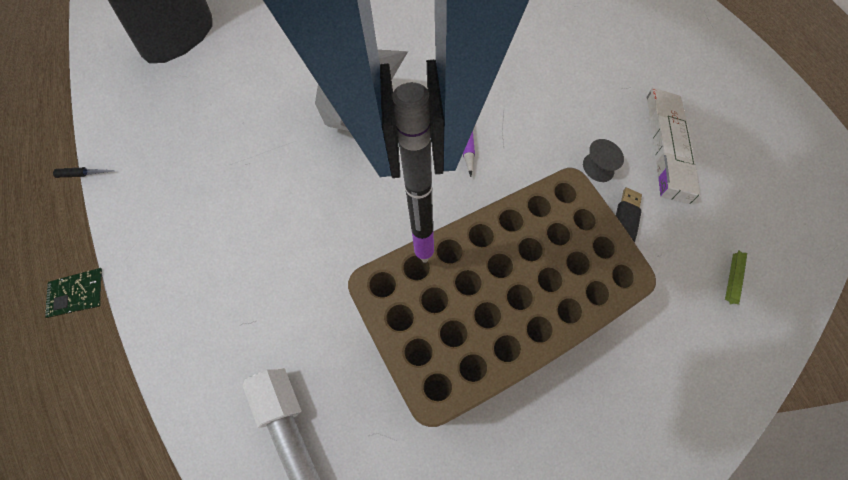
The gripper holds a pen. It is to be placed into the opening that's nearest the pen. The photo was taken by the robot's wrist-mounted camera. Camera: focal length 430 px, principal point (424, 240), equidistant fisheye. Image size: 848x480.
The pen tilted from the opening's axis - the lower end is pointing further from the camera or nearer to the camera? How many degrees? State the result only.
2° further
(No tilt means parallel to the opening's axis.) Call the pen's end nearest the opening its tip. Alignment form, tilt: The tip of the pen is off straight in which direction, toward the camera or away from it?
The tip is off straight by 2° away from the camera.
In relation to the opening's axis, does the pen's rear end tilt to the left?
Yes
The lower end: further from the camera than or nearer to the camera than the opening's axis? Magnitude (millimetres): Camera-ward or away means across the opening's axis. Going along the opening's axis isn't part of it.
1.8 mm further
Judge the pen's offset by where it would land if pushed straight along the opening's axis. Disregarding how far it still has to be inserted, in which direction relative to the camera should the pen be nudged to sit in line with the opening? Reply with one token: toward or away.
toward
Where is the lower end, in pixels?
(425, 263)
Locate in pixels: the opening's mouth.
(416, 267)
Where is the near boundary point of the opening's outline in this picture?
(416, 279)
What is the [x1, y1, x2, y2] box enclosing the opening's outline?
[403, 254, 429, 279]
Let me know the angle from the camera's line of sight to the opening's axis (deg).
20
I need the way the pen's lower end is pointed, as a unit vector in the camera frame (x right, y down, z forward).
[0.03, 0.38, 0.93]
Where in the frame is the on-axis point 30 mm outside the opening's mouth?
(416, 237)
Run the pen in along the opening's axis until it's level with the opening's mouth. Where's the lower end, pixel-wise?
(425, 263)
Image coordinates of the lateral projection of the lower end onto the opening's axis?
(416, 267)
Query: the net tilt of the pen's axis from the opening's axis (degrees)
3
